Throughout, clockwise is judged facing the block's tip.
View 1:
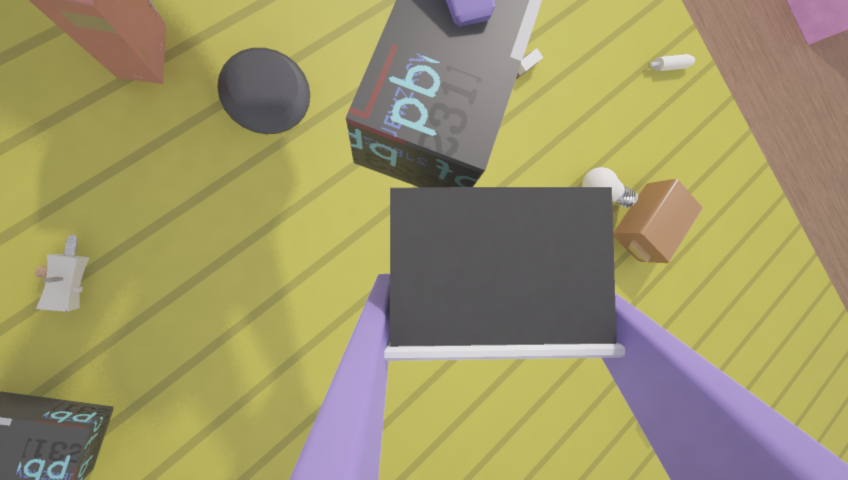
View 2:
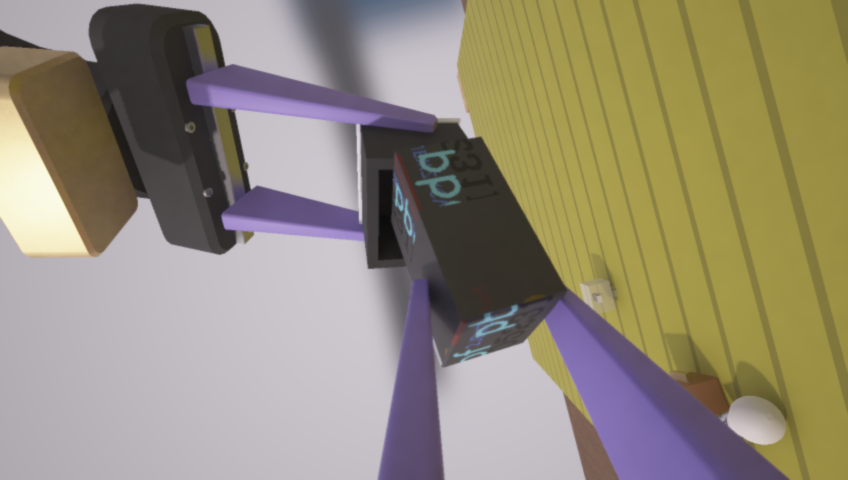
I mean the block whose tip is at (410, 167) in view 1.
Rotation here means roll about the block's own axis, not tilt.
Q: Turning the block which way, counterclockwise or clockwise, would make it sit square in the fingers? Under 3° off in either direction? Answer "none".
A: Clockwise
